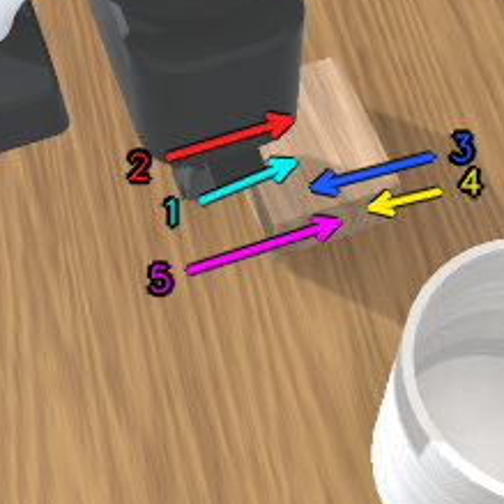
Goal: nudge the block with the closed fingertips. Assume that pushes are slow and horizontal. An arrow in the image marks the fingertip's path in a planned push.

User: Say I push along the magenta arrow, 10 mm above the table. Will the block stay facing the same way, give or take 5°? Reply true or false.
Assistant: false
